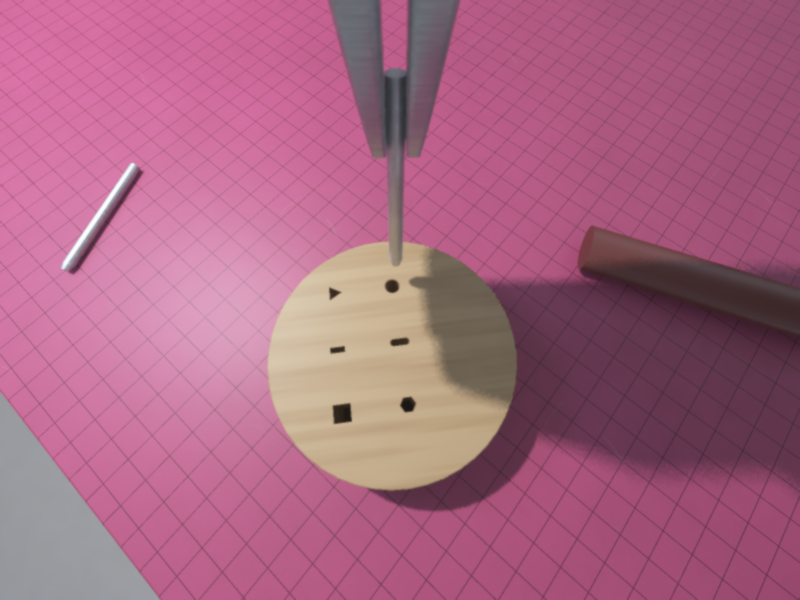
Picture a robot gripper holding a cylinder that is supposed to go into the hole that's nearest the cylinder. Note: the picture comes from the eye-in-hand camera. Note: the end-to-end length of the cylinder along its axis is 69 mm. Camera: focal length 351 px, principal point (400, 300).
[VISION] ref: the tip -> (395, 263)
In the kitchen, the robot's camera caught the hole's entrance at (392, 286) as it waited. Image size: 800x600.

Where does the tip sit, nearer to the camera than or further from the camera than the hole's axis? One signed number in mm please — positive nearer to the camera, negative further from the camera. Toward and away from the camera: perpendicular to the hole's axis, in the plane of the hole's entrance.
-4.9

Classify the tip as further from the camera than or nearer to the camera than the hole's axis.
further

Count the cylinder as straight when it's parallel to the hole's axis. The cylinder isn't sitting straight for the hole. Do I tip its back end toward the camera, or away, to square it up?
Toward

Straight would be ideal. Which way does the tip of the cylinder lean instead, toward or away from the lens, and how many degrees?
Toward the lens, 15°

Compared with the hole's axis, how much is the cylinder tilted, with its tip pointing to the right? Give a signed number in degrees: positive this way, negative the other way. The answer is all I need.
-1

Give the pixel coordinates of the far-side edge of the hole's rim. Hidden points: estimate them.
(392, 279)

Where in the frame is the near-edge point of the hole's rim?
(392, 292)

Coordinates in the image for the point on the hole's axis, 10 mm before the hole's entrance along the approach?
(391, 276)

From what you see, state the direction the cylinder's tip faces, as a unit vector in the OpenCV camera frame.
[-0.01, 0.57, 0.82]

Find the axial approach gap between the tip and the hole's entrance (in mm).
12.0

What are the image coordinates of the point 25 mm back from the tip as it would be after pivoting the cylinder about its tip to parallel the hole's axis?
(394, 230)

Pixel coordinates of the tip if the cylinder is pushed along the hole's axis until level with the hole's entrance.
(396, 275)
